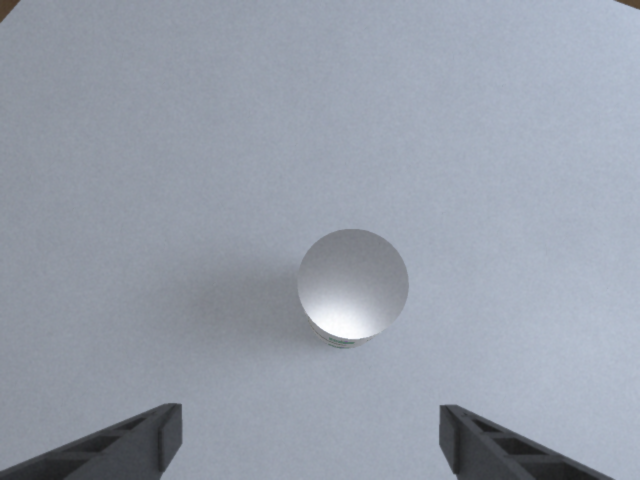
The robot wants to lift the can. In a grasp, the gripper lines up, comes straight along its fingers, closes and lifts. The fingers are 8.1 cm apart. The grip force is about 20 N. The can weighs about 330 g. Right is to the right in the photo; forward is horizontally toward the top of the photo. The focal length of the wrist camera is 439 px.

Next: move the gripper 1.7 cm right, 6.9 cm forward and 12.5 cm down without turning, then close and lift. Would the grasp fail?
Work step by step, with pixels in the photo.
Open fingertips: (280, 283) and (408, 283)
Their height above the table: 10.4 cm
Way in: clear.
The fingers overlap it by 2.2 cm from their tips.
Width at the pads: 6.5 cm
Once gripped, the pads press on it head-on.
Weight: about 330 g
Center of mass: (348, 297)
The pads can hold that.
Answer: No.
